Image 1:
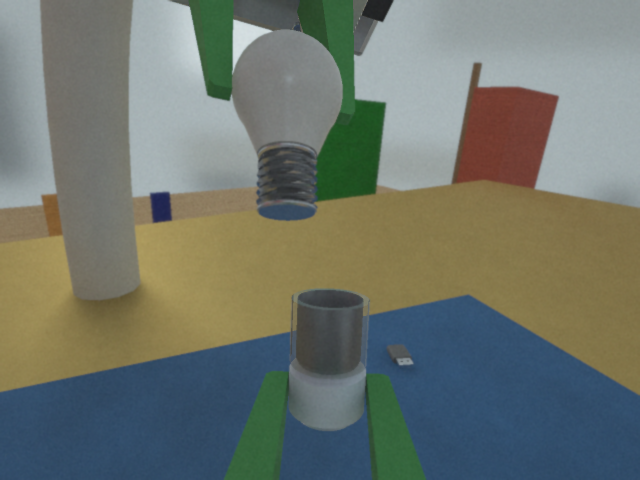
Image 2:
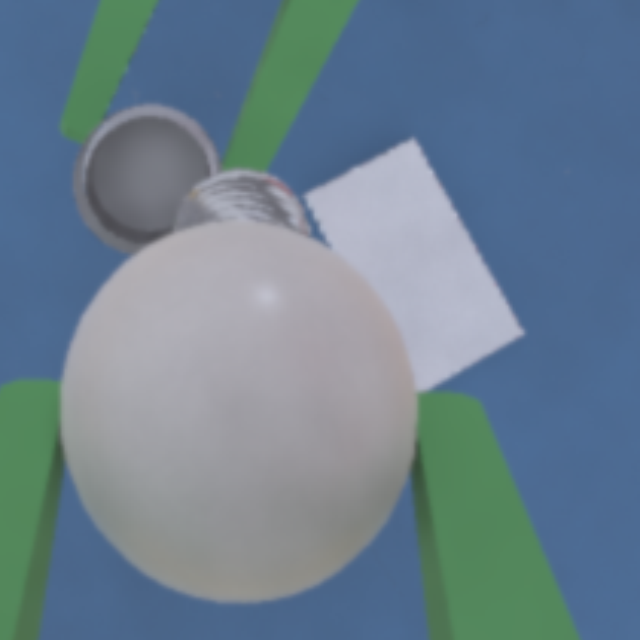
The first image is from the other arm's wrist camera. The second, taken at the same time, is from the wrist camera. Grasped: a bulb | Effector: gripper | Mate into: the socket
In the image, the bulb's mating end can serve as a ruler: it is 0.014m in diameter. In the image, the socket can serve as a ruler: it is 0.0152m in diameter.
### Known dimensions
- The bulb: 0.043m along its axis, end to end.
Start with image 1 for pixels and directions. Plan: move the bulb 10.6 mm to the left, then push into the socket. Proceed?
No. That move goes the wrong way. Tilt the bulb's rear end 2° to the right and 19° nearer to the camera, pivoting on its leading end. Move the bulb 10.6 mm to the right. Then slide it straight in.
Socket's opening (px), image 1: [330, 298]
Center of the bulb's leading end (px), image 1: [286, 213]
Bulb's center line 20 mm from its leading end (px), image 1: [287, 131]
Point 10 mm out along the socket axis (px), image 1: [332, 255]
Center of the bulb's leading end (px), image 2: [241, 229]
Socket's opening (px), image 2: [148, 180]
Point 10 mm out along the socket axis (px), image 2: [146, 186]
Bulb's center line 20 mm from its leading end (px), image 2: [239, 330]
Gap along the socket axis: 19.2 mm
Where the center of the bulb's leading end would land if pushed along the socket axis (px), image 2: [230, 211]
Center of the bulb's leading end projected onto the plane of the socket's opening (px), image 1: [284, 296]

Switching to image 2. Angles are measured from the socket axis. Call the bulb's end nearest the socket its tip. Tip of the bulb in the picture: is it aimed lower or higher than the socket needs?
higher

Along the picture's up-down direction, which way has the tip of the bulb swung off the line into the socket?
Upward

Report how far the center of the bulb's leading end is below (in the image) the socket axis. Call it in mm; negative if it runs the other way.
3.7

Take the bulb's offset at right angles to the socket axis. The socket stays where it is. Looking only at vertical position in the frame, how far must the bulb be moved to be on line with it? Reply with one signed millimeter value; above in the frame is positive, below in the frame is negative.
+3.7 mm
